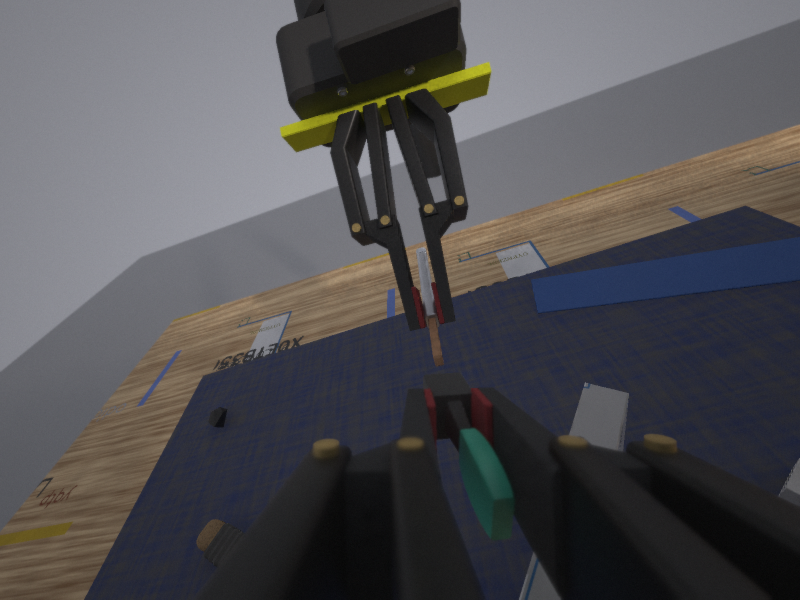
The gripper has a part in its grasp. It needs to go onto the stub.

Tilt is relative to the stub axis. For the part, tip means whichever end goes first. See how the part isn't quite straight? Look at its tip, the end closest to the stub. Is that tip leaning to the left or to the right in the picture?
Left
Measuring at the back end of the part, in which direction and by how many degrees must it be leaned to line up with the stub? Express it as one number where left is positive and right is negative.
+9.7°
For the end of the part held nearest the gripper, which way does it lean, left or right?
right
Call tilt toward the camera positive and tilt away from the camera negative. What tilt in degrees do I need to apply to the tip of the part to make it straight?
+11.8°
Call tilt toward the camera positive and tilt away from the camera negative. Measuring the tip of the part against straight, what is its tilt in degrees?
-11.8°
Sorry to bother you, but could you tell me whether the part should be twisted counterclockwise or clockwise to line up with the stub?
Counterclockwise
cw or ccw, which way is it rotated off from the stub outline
cw
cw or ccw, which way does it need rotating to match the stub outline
ccw
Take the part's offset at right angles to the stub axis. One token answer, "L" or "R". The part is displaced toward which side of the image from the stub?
L
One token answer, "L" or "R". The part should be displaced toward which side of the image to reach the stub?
R
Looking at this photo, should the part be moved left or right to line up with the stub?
It should be moved right.
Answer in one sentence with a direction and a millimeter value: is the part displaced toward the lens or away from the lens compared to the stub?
It is displaced 1.2 mm away from the lens.
